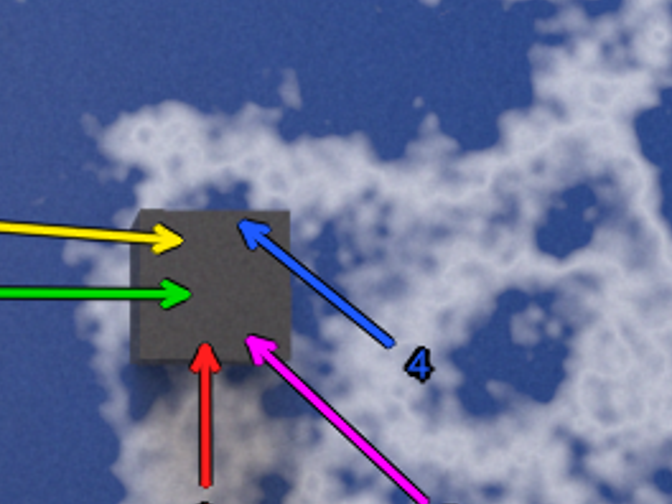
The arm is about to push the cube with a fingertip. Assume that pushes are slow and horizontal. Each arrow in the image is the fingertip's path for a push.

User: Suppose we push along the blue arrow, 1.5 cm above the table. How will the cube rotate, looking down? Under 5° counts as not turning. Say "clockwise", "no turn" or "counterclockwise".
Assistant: counterclockwise
